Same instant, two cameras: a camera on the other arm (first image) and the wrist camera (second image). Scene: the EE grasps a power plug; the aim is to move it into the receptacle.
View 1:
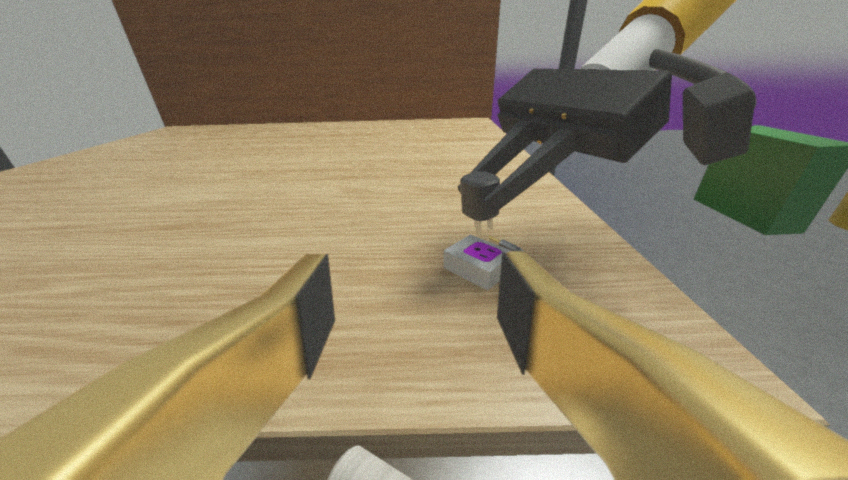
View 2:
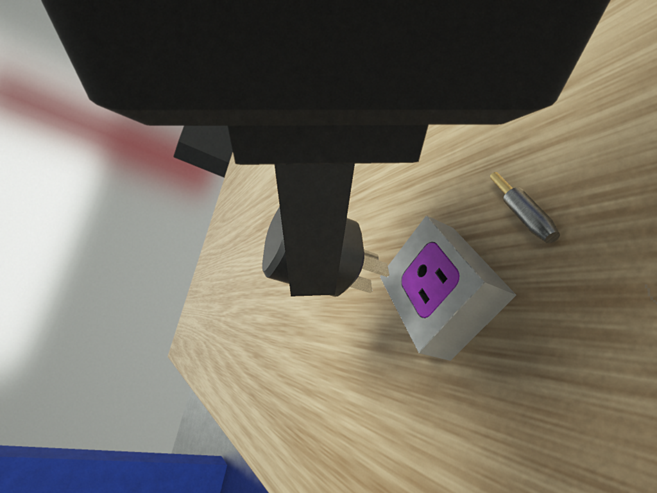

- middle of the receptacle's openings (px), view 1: x=482, y=251
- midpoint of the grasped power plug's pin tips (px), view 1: x=480, y=228
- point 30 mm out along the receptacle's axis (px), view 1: x=484, y=223
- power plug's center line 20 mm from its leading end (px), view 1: x=480, y=208
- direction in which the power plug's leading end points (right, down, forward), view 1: [0.11, 0.86, 0.50]
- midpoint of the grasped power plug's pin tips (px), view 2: x=377, y=269
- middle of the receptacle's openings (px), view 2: x=427, y=278
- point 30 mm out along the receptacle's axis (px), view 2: x=376, y=259
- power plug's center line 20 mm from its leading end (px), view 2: x=338, y=256
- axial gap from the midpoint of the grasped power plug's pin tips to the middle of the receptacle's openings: 25.6 mm
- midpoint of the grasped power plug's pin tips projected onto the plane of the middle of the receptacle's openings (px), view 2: x=420, y=284
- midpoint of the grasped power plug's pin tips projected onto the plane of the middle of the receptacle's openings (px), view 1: x=478, y=252
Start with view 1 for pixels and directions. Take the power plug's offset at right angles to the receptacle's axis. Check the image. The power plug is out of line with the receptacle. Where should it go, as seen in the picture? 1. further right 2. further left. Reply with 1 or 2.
1
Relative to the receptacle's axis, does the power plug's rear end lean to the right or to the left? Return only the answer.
left
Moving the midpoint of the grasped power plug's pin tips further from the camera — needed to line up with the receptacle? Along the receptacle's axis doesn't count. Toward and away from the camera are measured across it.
yes
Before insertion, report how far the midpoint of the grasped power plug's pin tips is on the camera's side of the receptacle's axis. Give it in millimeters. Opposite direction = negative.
3.4
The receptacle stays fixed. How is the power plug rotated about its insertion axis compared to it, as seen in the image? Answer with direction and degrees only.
clockwise 15.5 degrees
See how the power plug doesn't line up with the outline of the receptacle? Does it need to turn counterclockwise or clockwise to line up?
counterclockwise
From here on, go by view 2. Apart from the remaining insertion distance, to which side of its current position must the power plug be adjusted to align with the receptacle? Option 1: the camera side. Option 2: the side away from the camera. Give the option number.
1
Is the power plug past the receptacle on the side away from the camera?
Yes
